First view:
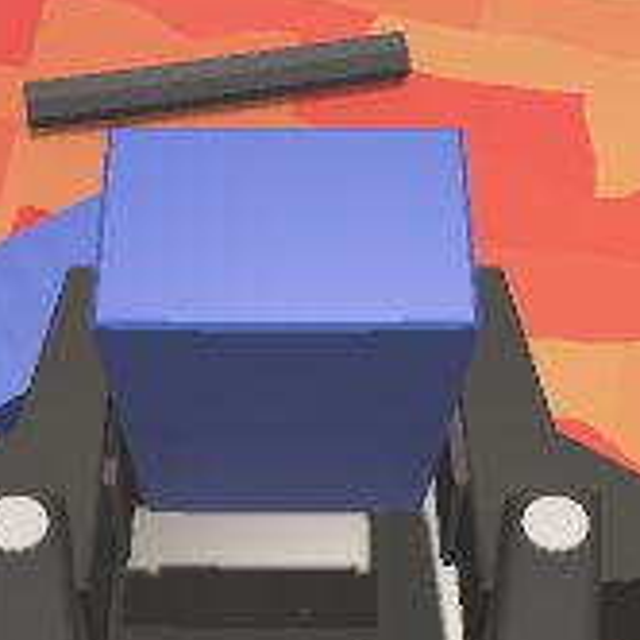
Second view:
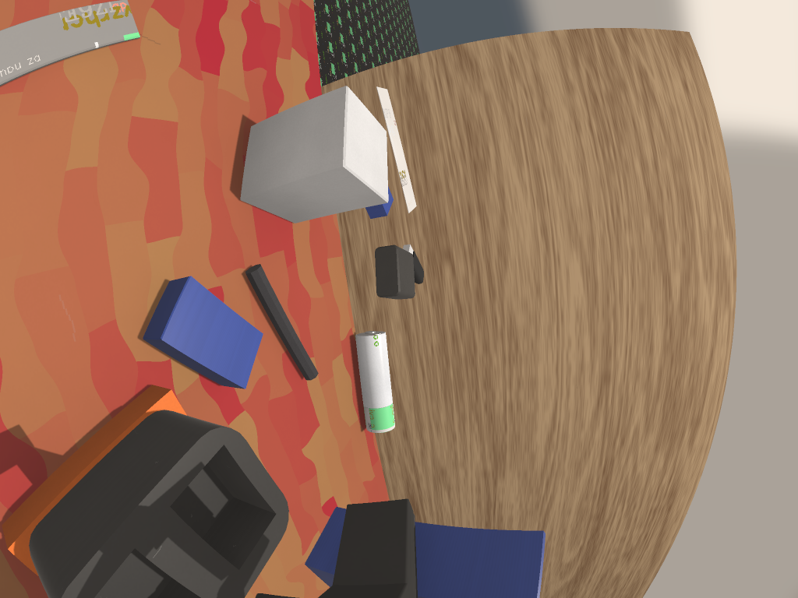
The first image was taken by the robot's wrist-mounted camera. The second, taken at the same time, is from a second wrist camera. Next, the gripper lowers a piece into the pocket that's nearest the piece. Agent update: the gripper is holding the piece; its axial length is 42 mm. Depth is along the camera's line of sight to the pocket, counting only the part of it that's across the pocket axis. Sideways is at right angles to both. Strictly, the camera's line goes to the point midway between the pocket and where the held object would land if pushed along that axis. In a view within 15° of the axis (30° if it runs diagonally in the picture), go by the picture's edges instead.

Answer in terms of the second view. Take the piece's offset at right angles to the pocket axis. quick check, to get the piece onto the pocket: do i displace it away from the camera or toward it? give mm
toward the camera, 4 mm
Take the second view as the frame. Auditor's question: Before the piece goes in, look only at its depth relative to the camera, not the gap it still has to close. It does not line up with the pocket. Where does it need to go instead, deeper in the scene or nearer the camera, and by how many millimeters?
Nearer the camera, 4 mm
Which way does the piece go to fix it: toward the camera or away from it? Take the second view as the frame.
Toward the camera, 4 mm.
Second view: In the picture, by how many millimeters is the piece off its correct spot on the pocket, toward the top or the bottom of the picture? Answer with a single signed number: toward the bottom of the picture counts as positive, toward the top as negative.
+1 mm
